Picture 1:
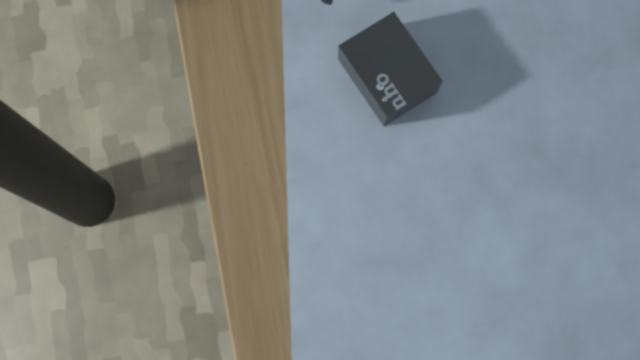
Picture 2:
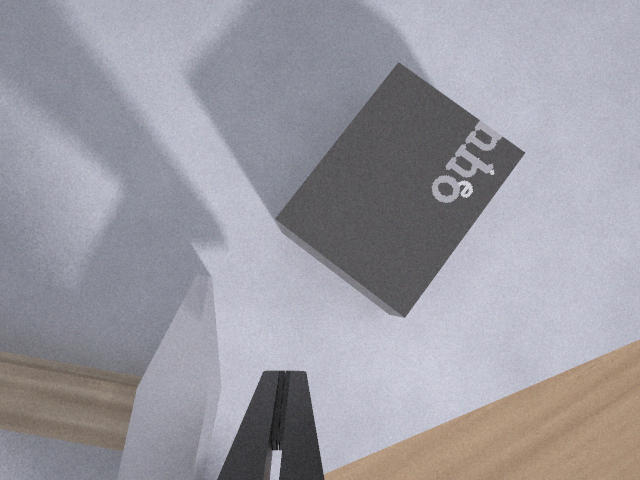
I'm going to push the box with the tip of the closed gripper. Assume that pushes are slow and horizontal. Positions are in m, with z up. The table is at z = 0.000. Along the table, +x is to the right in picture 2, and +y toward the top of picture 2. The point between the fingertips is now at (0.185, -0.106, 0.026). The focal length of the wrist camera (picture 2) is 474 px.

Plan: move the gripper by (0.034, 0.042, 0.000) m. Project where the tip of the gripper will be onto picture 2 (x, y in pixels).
(383, 249)

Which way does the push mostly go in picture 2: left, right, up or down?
up

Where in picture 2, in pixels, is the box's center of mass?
(393, 196)

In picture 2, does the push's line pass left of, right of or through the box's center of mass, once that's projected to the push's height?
Right of it

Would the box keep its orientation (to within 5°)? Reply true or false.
false

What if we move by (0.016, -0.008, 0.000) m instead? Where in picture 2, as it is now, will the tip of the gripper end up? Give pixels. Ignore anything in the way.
(334, 399)
